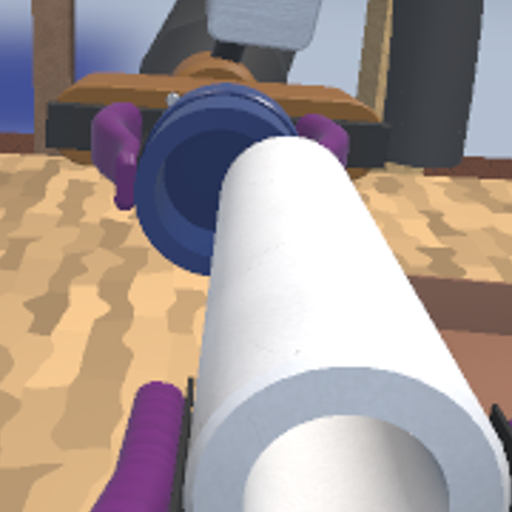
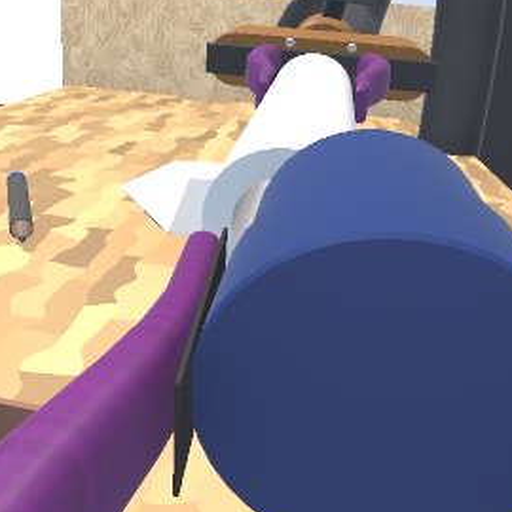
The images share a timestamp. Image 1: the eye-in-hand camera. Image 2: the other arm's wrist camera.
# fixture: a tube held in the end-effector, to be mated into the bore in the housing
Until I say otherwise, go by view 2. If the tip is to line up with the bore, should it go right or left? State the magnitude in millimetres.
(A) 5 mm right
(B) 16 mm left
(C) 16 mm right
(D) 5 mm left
C
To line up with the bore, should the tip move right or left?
Right
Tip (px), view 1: [285, 201]
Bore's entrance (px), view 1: [219, 195]
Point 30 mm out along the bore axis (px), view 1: [215, 225]
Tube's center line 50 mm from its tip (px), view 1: [297, 261]
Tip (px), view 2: [282, 226]
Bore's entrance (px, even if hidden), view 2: [366, 238]
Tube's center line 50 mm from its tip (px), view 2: [299, 151]
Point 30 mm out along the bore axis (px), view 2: [361, 183]
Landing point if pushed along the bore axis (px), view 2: [281, 229]
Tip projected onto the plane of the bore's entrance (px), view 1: [285, 200]
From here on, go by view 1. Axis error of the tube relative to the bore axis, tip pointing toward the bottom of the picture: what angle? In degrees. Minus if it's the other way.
0
